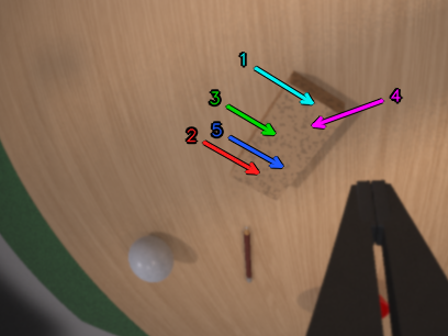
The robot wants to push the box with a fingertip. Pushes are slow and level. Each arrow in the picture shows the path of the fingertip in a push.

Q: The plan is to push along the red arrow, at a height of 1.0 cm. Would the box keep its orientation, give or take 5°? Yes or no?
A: No
